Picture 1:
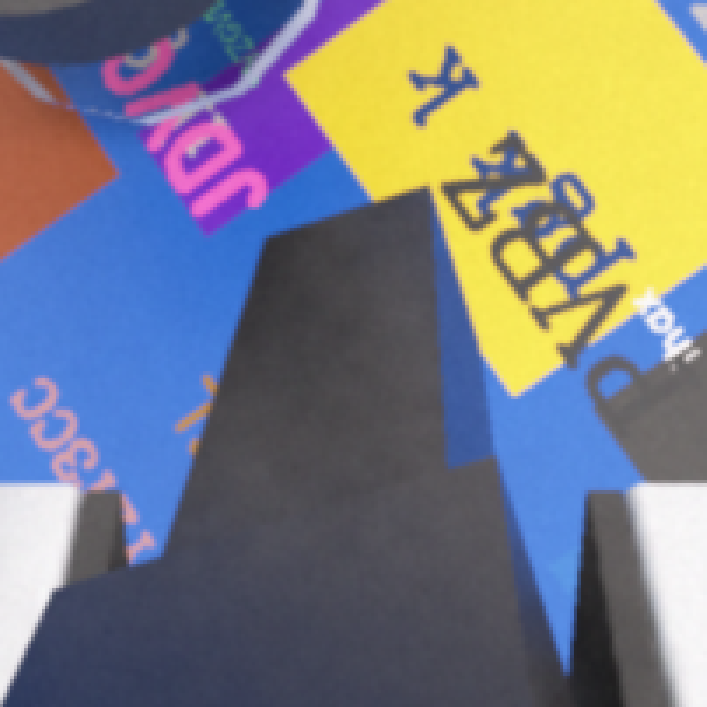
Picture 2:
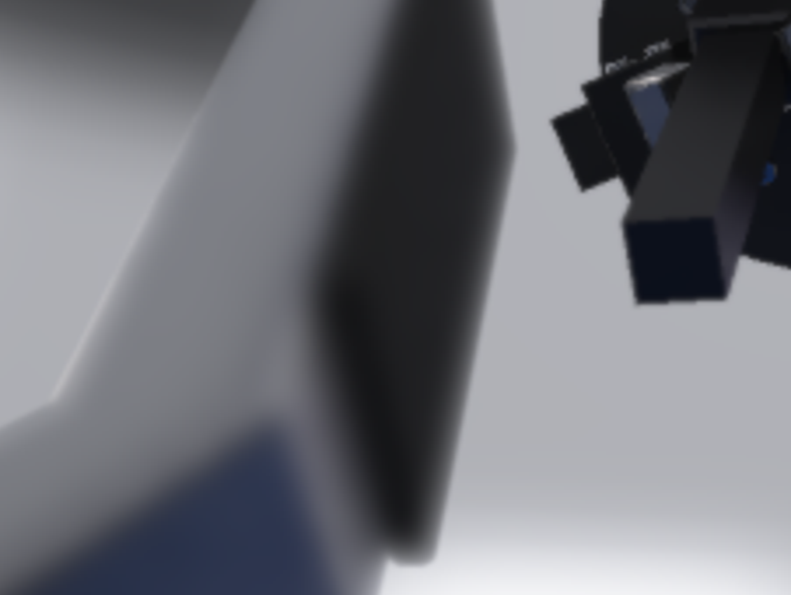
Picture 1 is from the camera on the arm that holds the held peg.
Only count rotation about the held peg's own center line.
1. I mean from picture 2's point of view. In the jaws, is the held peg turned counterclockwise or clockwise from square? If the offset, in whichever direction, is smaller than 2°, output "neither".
clockwise
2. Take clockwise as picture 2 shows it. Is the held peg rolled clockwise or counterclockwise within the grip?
clockwise
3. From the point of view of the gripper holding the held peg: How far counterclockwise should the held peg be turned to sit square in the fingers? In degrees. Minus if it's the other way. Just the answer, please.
-18
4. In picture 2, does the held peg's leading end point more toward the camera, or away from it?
toward
